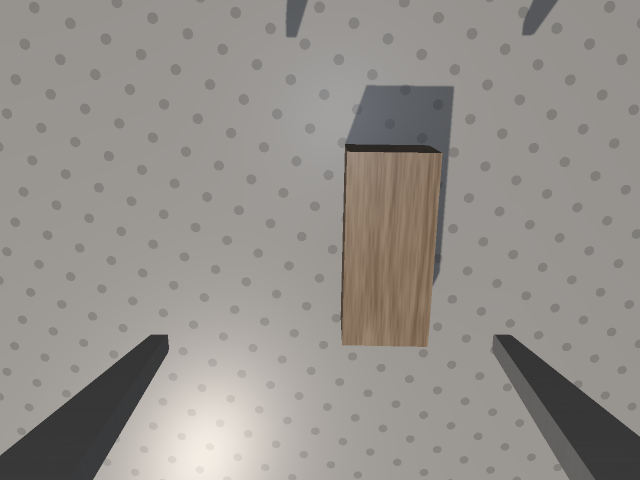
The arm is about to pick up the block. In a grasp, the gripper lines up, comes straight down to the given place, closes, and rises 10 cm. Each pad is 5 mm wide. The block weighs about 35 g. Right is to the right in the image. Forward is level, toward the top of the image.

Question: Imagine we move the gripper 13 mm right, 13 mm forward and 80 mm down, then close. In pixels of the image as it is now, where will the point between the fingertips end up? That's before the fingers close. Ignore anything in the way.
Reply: (365, 214)

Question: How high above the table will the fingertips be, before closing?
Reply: 10 mm

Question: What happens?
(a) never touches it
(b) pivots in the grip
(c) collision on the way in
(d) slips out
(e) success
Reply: e

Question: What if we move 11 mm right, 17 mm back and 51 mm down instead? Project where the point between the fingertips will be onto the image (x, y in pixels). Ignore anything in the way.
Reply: (361, 320)

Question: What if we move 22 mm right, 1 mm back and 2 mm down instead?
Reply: (419, 340)
